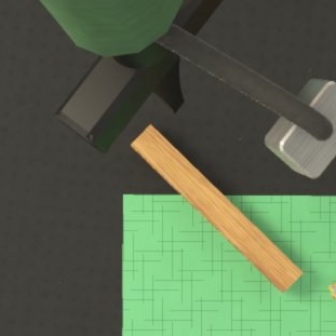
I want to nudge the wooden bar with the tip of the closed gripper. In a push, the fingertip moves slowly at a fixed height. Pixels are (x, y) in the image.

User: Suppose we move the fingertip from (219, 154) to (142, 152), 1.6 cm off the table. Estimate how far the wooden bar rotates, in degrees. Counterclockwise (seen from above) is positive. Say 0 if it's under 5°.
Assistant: 13
